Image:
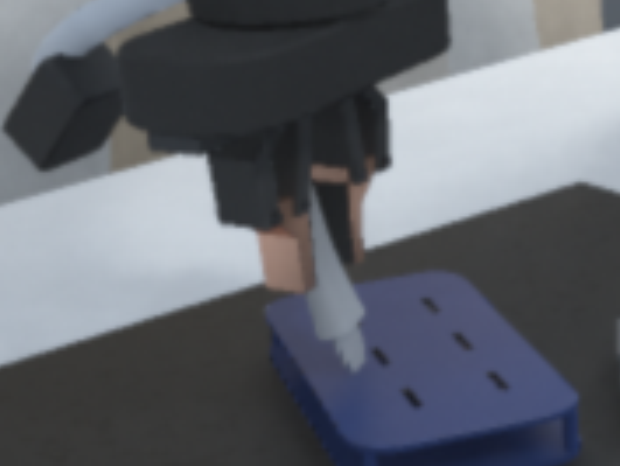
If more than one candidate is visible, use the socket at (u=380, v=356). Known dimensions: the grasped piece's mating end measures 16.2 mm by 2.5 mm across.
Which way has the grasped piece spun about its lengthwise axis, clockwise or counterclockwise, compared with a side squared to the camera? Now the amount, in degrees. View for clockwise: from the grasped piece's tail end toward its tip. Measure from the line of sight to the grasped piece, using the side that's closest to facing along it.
Unclear from this view: probably between 54° clockwise and 20° clockwise. I'd look again from closer, or from another side.

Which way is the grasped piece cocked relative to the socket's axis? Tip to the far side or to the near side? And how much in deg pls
Near side, 3°

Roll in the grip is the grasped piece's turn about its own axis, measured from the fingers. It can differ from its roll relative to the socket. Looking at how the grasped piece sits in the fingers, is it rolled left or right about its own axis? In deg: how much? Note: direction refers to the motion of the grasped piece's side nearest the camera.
Can't tell exactly from this view: somewhere between 18° left and 16° right. I'd look again from closer, or from another side.

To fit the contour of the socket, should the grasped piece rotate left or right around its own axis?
Right

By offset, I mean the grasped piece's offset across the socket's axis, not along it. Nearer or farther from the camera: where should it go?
farther

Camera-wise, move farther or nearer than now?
Farther

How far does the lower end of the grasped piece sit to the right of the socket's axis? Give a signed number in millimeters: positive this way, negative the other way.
-7.5
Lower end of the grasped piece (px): [358, 366]
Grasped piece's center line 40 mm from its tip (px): [315, 260]
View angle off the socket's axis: 68°
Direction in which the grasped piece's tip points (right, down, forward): [0.34, 0.91, 0.24]
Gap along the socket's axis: 1.4 mm
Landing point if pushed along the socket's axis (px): [359, 370]
